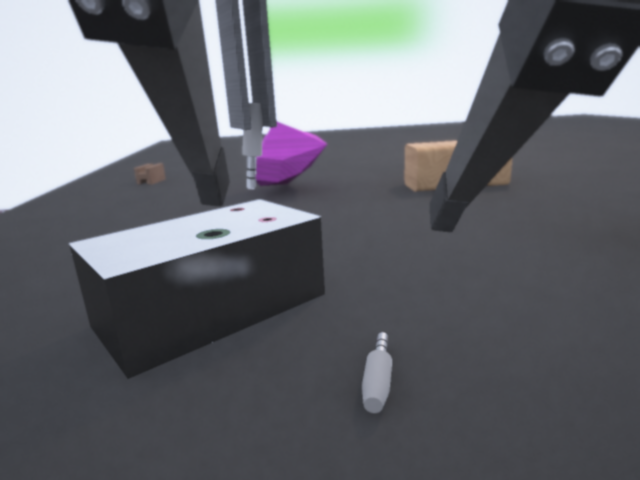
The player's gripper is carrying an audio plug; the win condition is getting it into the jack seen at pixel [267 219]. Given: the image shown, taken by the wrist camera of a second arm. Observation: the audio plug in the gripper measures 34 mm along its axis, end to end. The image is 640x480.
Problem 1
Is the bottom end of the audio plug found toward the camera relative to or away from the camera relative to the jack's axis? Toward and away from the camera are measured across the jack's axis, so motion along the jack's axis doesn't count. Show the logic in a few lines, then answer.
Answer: Lower end at (250, 188), jack at (267, 219)
Gap along the axis ≈ 11.3 mm
Pushed straight in, it lands at (253, 214)
Its miss has a component of 6.4 px away from the camera
Scale that way ≈ 0.64 px/mm
Offset = 6.4 / 0.64 = 10.0 mm
=> away
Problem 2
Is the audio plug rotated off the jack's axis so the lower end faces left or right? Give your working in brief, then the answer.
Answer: Lower end at (250, 188)
30 mm back along its center line: (253, 114)
If it were straight, that would be at (242, 114)
The difference has a component of 10.6 px right
At about 2.55 px/mm, that's 10.6 / 2.55 = 4.2 mm
Its back end leans asin(4.2 / 30) = 8° that way, so its lower end points left
=> left
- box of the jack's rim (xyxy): [262, 218, 272, 221]
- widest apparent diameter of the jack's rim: 10 px
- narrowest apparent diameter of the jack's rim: 3 px
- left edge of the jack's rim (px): (262, 220)
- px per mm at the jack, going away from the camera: 0.7
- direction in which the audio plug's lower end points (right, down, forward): [-0.09, 0.94, 0.32]
